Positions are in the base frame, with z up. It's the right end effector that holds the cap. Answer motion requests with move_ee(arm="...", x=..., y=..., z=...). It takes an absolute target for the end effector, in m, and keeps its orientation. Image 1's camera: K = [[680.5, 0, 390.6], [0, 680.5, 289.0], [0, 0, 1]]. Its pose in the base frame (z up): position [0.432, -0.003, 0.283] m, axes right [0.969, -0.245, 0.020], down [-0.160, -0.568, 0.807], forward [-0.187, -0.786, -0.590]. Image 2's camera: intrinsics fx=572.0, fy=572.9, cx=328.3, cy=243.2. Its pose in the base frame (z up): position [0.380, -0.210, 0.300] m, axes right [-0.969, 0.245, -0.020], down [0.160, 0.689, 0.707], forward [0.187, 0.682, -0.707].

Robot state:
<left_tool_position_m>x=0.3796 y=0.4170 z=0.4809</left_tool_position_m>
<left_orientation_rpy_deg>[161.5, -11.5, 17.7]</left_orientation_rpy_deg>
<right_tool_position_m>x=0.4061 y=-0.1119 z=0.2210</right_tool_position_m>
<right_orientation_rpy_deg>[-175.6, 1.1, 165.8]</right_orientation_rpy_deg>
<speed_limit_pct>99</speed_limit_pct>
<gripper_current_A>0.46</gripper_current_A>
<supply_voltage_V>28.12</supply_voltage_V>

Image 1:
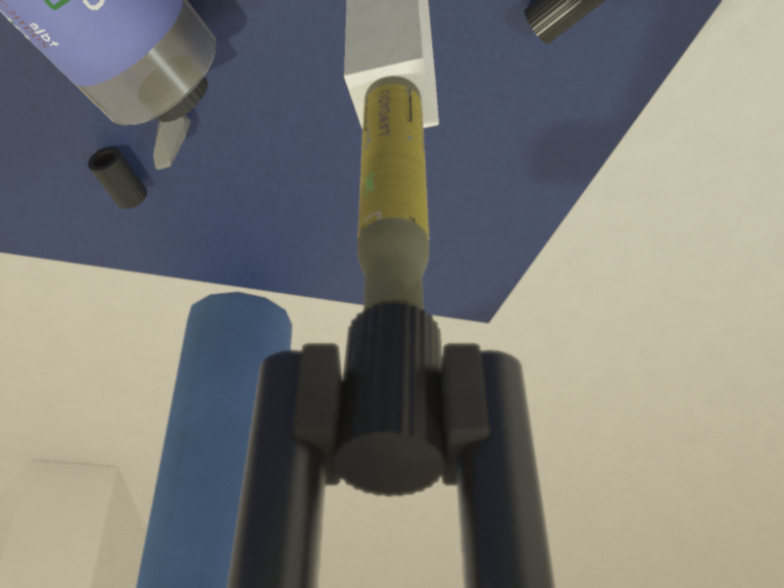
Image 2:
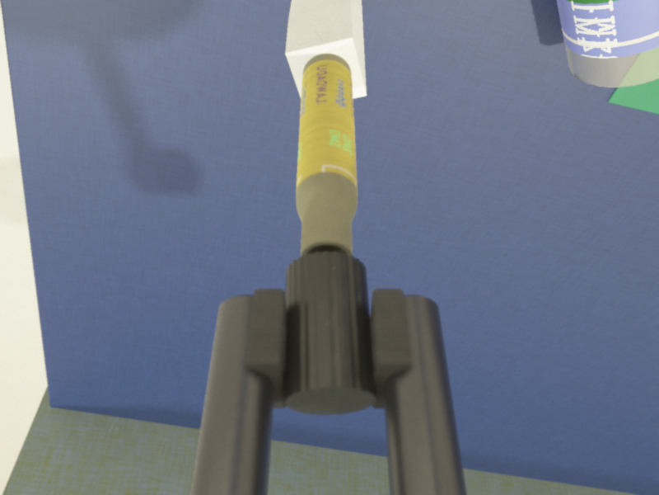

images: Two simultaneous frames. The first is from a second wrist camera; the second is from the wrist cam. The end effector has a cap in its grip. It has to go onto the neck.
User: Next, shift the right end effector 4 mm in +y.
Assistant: move_ee(arm="right", x=0.4061, y=-0.1079, z=0.2210)

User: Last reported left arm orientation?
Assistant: [161.5, -11.5, 17.7]
